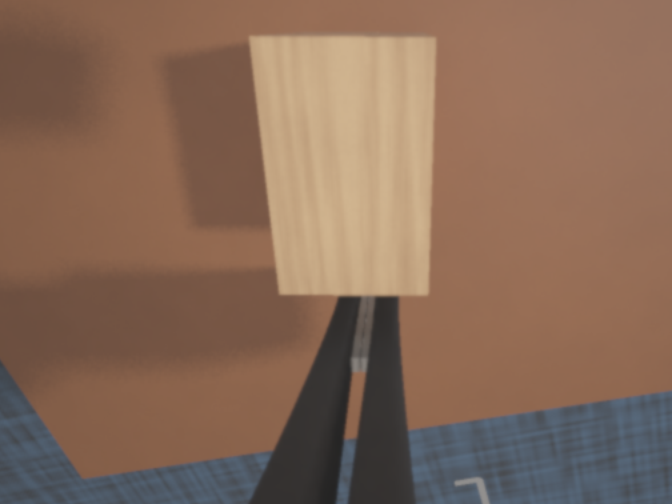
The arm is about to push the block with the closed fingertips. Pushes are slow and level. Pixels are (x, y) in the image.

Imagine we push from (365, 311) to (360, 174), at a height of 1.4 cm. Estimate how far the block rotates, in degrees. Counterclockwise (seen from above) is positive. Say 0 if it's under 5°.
0
